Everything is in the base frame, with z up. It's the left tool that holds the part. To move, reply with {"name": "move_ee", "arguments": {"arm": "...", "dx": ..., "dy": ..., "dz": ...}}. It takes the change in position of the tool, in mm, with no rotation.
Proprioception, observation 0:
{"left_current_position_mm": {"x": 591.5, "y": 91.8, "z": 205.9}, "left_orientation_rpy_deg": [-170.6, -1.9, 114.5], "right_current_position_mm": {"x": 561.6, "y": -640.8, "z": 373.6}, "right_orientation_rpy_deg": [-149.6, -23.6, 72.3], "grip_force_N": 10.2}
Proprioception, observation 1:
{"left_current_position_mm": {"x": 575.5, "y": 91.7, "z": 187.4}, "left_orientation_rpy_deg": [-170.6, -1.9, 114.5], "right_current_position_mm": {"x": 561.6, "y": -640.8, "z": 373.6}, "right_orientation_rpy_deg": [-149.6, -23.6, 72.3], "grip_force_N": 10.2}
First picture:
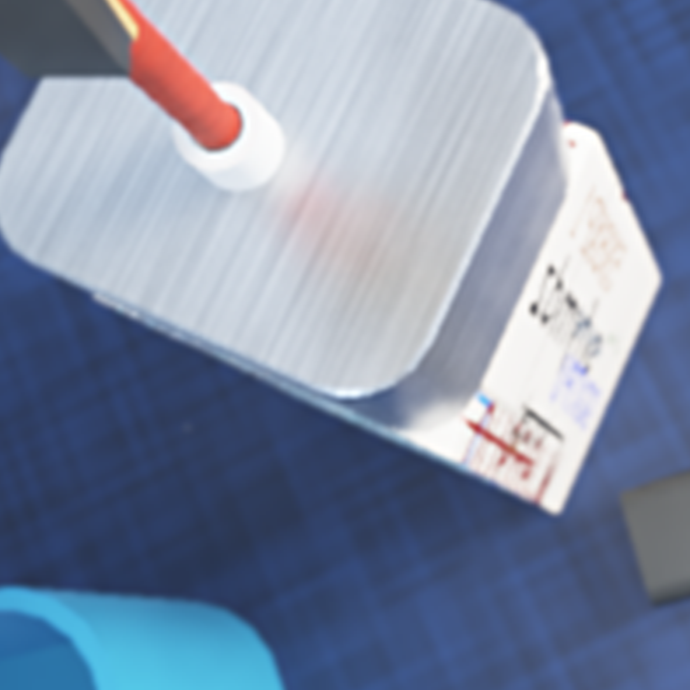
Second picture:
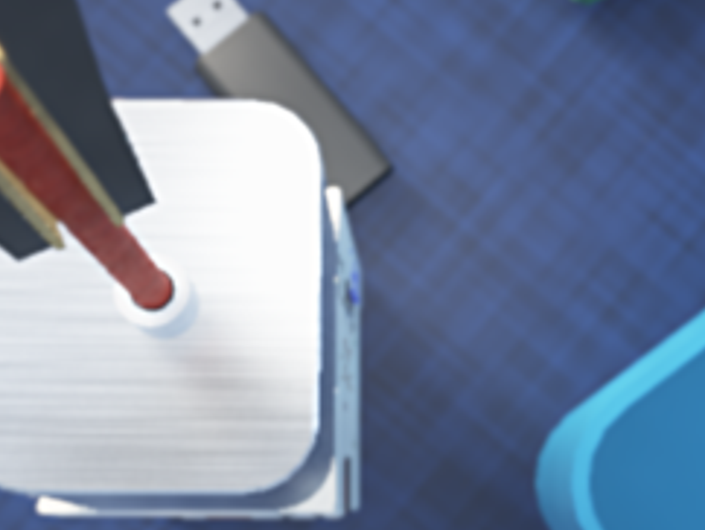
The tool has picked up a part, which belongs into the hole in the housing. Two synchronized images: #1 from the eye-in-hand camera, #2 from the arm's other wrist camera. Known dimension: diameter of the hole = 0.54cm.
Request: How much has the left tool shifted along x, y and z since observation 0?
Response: {"x": -16.0, "y": -0.1, "z": -18.5}
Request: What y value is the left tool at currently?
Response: 91.7 mm
